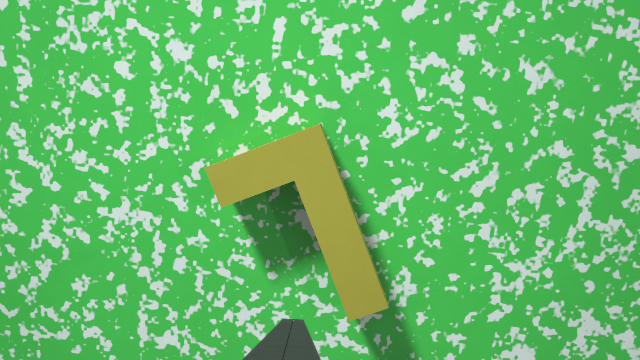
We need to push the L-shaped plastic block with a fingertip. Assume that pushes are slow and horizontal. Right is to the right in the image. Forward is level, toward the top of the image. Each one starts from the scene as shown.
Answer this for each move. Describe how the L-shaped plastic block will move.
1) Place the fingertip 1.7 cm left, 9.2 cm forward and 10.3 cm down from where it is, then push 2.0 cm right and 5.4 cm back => It slides, and turns clockwise by about 10° (seen from above).
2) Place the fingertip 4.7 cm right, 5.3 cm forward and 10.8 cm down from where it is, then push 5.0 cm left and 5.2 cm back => It slides, and turns clockwise by about 20° (seen from above).
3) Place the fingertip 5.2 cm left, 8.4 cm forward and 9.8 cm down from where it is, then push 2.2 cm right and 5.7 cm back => It slides, and turns counterclockwise by about 10° (seen from above).
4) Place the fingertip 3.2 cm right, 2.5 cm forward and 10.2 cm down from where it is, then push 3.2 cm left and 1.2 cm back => It slides along with almost no turn.
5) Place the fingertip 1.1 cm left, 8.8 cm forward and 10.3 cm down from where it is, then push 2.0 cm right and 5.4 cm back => It slides, and turns clockwise by about 15° (seen from above).
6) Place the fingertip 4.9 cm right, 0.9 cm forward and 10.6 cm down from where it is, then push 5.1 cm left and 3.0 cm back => It slides, and turns clockwise by about 35° (seen from above).
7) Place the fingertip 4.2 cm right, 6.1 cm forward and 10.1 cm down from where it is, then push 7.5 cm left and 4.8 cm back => It slides, and turns counterclockwise by about 45° (seen from above).
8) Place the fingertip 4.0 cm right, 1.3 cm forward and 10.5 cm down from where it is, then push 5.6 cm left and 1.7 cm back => It slides, and turns clockwise by about 40° (seen from above).
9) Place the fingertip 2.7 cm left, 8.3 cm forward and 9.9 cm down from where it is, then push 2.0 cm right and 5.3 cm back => It slides along with almost no turn.
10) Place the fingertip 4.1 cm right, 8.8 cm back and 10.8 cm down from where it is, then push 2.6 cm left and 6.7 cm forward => It slides along with almost no turn.
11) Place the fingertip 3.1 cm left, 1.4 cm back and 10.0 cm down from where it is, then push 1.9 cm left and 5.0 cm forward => It slides, and turns clockwise by about 25° (seen from above).
